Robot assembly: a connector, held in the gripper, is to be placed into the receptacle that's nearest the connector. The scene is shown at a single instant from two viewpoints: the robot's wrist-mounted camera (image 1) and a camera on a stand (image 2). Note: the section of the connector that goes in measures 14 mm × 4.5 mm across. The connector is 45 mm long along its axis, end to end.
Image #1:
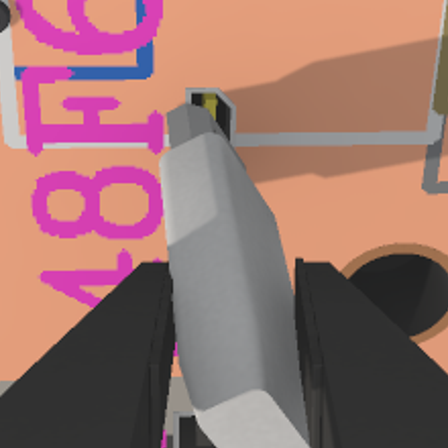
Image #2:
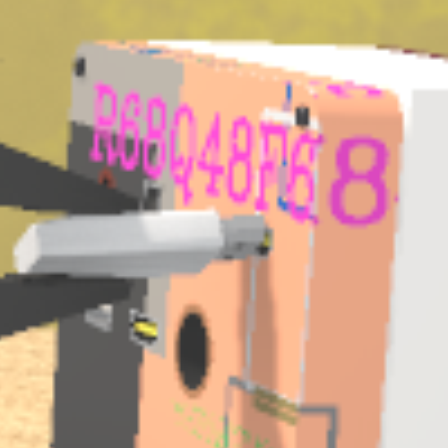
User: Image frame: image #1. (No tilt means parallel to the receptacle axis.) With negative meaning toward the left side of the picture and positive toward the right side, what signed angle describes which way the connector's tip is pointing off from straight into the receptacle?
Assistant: -3.5°

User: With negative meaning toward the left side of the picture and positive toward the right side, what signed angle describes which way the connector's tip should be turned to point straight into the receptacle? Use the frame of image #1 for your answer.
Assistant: +3.5°

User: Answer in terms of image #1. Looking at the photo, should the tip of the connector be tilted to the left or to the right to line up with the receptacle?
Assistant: To the right.

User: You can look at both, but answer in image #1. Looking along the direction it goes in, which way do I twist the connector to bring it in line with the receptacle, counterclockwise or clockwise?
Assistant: Twist it 29.2° clockwise.

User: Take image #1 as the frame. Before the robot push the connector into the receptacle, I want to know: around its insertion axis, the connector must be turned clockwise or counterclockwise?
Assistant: Clockwise

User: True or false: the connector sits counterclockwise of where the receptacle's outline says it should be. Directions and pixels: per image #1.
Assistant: True.
